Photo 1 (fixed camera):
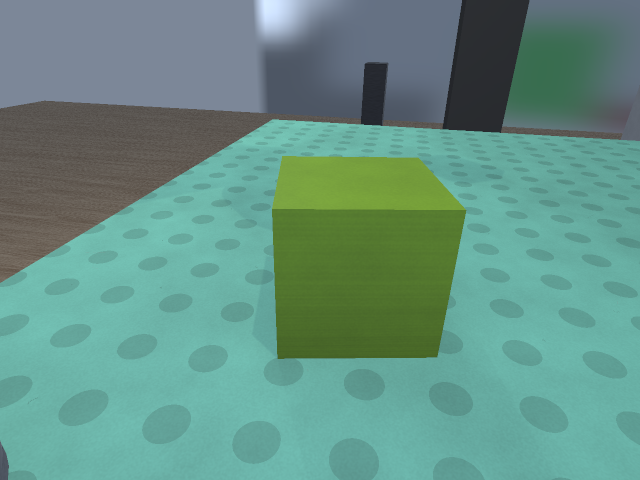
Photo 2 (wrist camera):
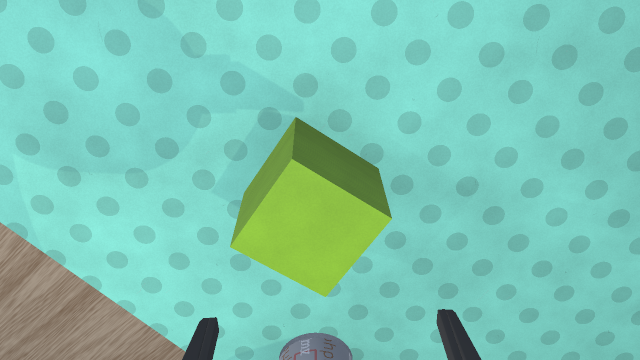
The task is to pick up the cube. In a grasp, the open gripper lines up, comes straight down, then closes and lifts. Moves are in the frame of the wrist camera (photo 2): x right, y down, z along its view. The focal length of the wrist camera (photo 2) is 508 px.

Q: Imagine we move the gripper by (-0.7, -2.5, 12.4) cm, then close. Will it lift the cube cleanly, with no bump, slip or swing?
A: No

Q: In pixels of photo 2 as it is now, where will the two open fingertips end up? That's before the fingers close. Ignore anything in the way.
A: (252, 209) and (369, 205)

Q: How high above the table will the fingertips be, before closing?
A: 3.4 cm

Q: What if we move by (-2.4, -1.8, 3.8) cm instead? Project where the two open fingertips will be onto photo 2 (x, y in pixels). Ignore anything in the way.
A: (172, 243) and (345, 236)

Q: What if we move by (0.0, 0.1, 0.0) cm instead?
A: (218, 327) and (436, 319)

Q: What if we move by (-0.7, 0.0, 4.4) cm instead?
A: (224, 289) and (391, 283)

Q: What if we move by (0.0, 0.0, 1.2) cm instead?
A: (226, 312) and (427, 305)

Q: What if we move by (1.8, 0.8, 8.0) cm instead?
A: (295, 290) and (435, 285)

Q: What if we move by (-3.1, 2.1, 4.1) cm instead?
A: (156, 348) and (327, 342)
